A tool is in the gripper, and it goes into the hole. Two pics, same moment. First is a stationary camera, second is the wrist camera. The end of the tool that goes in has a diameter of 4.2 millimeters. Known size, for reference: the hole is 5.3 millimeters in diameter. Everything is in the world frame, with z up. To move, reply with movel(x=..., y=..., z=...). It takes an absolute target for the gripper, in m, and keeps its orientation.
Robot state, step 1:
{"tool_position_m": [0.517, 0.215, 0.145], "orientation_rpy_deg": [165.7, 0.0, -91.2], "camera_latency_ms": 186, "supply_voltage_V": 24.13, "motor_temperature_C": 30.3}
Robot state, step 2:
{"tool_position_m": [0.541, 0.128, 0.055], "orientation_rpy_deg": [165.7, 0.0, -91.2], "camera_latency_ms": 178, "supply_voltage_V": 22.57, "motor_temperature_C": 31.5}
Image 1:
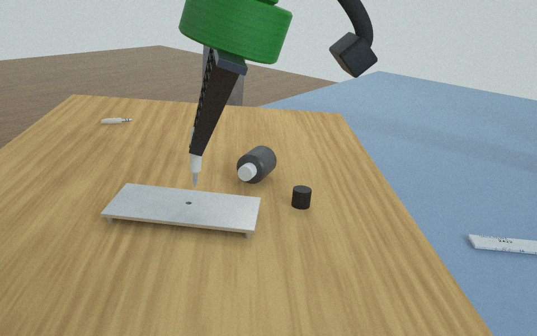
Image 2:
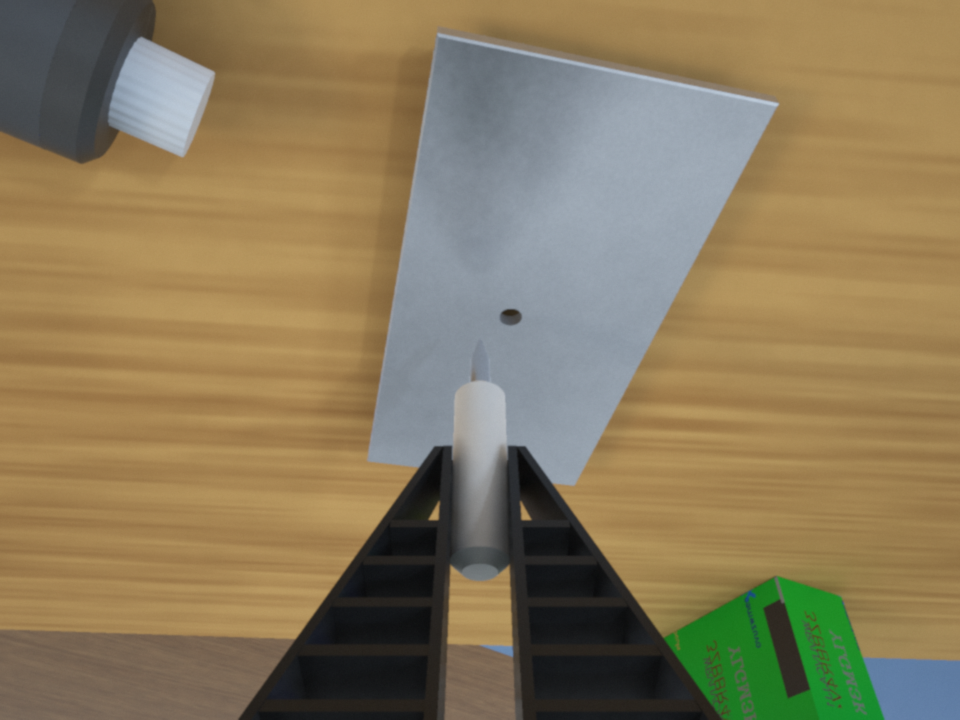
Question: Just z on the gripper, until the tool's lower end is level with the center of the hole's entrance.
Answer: movel(x=0.541, y=0.128, z=0.043)
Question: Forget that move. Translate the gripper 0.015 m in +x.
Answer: movel(x=0.556, y=0.128, z=0.055)
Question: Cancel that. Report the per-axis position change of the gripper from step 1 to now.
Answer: [0.024, -0.087, -0.090]
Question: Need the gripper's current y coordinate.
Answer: 0.128
